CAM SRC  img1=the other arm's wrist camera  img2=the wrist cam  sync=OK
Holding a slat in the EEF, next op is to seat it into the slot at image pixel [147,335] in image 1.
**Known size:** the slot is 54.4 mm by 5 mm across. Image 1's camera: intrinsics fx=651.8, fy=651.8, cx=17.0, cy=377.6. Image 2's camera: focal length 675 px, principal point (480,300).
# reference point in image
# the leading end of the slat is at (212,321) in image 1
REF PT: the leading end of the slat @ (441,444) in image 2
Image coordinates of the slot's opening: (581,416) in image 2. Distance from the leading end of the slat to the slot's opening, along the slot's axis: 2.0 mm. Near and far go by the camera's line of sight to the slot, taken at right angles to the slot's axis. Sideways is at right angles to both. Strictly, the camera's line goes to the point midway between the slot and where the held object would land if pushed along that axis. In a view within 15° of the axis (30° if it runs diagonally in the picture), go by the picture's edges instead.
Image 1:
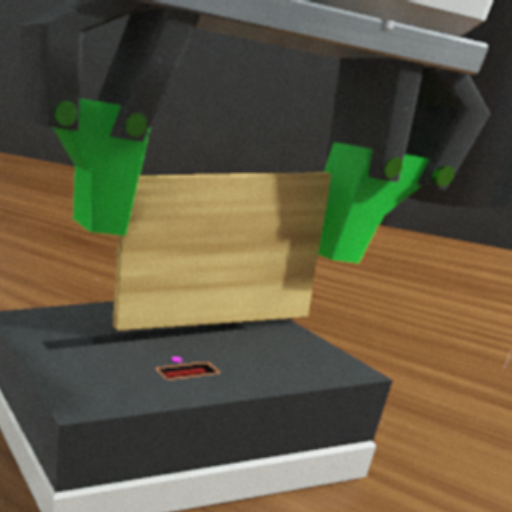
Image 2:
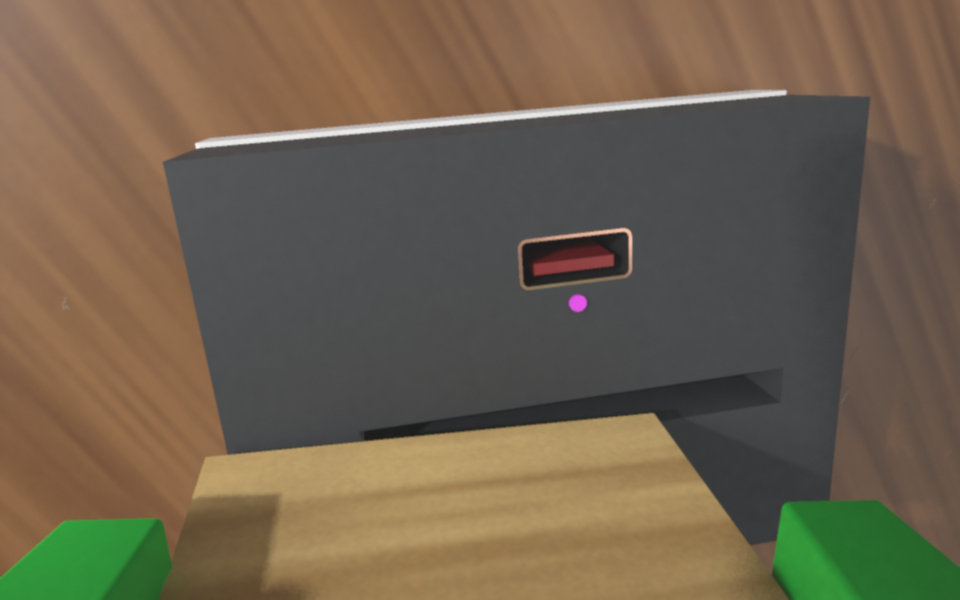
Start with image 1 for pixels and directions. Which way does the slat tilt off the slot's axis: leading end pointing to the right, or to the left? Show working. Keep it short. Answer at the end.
Leading end at (212,321)
30 mm back along its center line: (225,201)
If it were straight, that would be at (232,203)
The difference has a component of 6.3 px to the left
At about 4.39 px/mm, that's 6.3 / 4.39 = 1.4 mm
Its rear end leans asin(1.4 / 30) = 3° that way, so its leading end points to the right
=> right
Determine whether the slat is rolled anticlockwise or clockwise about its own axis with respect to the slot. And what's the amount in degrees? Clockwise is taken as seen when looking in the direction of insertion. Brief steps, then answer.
Across its leading end, its midline runs from (115,328) to (303,315)
Matched to the slot, that would run from (117,330) to (299,313)
So it's rolled about 3° clockwise
=> clockwise, 3 degrees
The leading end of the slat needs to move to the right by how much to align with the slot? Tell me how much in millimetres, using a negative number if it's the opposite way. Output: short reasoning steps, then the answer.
Leading end at (212,321), slot at (147,335)
Gap along the axis ≈ 2.0 mm
Pushed straight in, it lands at (211,328)
Its miss has a component of 62.1 px to the right
Scale that way ≈ 4.04 px/mm
Offset = 62.1 / 4.04 = 15.4 mm
=> -15.4
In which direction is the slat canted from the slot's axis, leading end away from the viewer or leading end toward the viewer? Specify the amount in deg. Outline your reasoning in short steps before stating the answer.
Leading end at (212,321)
30 mm back along its center line: (225,201)
If it were straight, that would be at (232,203)
The difference has a component of 2.5 px away from the viewer
At about 0.89 px/mm, that's 2.5 / 0.89 = 2.8 mm
Its rear end leans asin(2.8 / 30) = 5° that way, so its leading end points toward the viewer
=> toward, 5 degrees
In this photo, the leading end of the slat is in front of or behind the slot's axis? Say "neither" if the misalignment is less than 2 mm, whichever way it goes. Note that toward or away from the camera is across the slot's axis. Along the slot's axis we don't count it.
behind
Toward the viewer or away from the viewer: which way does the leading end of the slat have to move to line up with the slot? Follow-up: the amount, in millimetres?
toward, 9.1 mm
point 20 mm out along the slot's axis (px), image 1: (156,257)
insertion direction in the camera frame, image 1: [-0.02, 0.89, 0.46]
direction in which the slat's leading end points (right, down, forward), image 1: [0.00, 0.93, 0.37]
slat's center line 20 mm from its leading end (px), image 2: (466,573)
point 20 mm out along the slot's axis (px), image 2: (644,511)
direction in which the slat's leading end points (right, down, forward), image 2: [-0.17, -0.40, 0.90]
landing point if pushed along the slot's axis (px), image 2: (439,436)
